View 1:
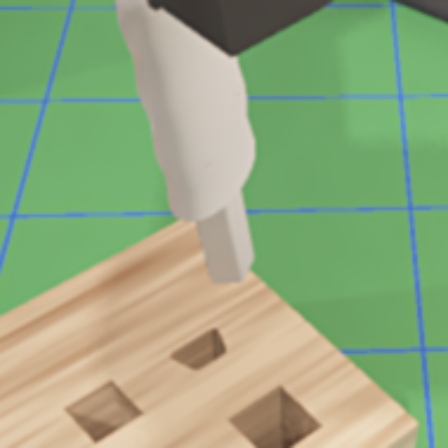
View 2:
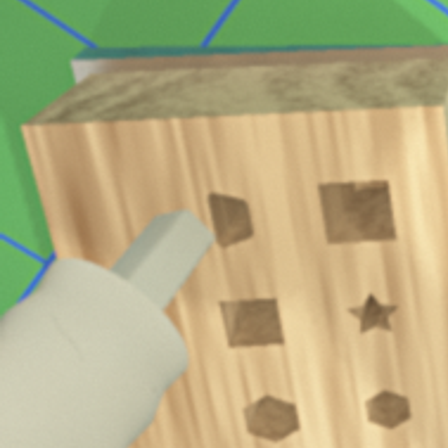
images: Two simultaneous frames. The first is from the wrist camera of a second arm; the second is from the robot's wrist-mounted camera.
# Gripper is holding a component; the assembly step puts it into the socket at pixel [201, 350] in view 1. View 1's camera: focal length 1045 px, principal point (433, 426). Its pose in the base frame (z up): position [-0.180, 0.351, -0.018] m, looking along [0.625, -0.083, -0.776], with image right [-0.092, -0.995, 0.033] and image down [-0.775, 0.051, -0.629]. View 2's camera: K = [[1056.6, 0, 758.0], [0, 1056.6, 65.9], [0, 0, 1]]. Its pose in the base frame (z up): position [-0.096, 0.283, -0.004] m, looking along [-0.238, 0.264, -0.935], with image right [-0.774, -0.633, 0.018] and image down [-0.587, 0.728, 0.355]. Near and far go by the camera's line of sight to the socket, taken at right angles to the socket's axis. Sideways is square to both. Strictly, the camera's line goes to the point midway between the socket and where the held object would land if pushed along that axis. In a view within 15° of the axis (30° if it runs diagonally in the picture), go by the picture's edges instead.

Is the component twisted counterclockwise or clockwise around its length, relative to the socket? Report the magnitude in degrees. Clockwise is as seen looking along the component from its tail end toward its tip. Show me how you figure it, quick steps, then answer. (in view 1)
Across its tip, its midline runs from (219, 264) to (249, 270)
Matched to the socket, that would run from (224, 259) to (244, 275)
So it's rolled about 32° counterclockwise
Answer: counterclockwise, 32°

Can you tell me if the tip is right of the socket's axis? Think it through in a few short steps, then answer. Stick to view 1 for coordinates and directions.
Tip at (234, 267), socket at (201, 350)
Gap along the axis ≈ 12.1 mm
Pushed straight in, it lands at (239, 333)
Its miss has a component of 39.2 px right
Scale that way ≈ 8.11 px/mm
Offset = 39.2 / 8.11 = 4.8 mm
Answer: yes

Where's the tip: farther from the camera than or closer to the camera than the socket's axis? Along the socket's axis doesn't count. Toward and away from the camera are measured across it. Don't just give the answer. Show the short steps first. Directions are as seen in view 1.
View 1: tip at (234, 267), socket at (201, 350)
View 2: tip at (189, 230), socket at (231, 219)
Let g be the gap along the axis, d the offset away from view 1's camera, and s the offset to the right in view 1
s ≈ 4.8 mm
In view 1 it looks 9.3 mm out along the axis: 0.63 g + 0.78 d - 0.02 s = 9.3
In view 2 it looks -2.8 mm across the axis (right is positive): -1.0 d - 0.09 s = -2.8
Solving: g = 12.0 mm, d = 2.4 mm
Answer: farther

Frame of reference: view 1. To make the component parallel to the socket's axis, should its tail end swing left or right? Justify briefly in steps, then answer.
Tip at (234, 267)
30 mm back along its center line: (184, 44)
If it were straight, that would be at (218, 45)
The difference has a component of 33.5 px left
At about 10.87 px/mm, that's 33.5 / 10.87 = 3.1 mm
Its tail end leans asin(3.1 / 30) = 6° that way, so its tip points right
Answer: right
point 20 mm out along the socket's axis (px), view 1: (187, 235)
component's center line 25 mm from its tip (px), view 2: (57, 399)
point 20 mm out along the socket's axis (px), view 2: (162, 317)
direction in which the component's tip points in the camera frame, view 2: [-0.05, -0.42, 0.90]
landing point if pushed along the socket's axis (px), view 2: (229, 178)

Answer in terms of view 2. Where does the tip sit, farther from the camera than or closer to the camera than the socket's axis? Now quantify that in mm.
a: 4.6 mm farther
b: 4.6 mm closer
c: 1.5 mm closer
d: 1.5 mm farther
b

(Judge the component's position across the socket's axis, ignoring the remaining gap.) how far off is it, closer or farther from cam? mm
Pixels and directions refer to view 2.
closer, 4.6 mm

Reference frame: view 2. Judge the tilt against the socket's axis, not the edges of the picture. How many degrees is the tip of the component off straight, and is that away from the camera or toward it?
6°, toward the camera
